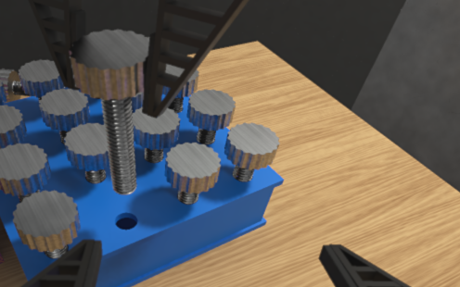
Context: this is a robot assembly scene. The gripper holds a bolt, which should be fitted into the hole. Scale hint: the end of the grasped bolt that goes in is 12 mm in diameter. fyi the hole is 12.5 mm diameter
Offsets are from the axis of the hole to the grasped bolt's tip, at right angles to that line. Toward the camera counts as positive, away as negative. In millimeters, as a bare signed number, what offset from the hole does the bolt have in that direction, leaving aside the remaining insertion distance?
1.6

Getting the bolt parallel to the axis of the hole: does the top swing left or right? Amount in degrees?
2 degrees right

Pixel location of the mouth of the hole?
[126, 221]

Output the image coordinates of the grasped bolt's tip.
[124, 186]

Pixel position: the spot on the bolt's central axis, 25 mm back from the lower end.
[120, 144]

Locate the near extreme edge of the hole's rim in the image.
[126, 229]

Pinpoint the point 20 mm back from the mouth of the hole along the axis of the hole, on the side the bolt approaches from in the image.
[125, 194]

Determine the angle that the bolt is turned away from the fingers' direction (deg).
13

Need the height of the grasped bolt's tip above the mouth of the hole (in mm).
26.9

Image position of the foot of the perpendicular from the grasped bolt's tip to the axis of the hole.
[124, 184]

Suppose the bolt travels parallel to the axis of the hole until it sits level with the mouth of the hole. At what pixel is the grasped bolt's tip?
[126, 223]

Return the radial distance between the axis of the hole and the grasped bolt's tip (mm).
1.6
